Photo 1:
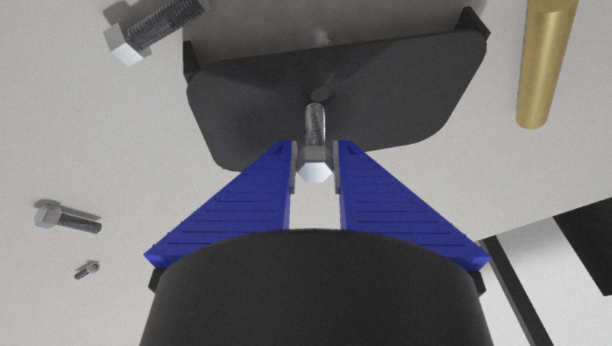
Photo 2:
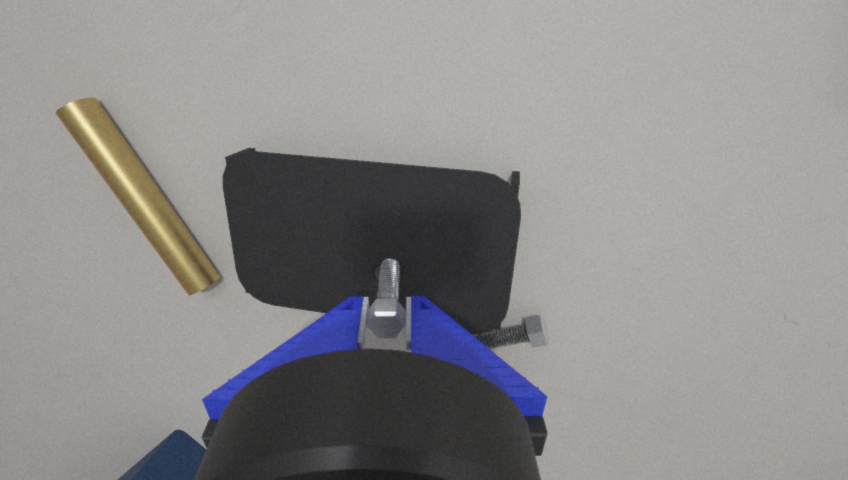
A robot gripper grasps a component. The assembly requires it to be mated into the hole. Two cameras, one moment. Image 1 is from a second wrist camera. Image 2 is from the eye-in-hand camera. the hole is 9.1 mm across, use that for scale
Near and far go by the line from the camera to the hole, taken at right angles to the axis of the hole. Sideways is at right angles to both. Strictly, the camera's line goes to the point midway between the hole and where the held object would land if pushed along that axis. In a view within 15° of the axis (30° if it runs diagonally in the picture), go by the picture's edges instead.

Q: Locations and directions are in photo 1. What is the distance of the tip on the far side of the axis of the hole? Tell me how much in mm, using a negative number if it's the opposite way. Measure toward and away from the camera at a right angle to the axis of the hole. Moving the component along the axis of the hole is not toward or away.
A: 5.0
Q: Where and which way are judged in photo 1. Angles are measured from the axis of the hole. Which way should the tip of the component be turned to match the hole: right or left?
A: Left
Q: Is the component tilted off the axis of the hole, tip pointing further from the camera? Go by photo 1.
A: yes
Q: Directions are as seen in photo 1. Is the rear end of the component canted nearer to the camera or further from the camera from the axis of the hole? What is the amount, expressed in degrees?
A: nearer, 12 degrees
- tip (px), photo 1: (314, 109)
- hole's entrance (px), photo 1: (321, 96)
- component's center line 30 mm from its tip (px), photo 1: (314, 161)
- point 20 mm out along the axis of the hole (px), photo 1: (333, 134)
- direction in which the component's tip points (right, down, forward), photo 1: [0.02, -0.77, 0.63]
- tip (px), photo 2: (390, 265)
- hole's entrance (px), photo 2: (383, 276)
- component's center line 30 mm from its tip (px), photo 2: (386, 316)
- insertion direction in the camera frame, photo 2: [0.20, -0.41, 0.89]
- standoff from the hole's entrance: 1.1 mm
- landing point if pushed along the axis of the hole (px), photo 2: (390, 264)
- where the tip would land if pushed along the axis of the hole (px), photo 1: (314, 107)
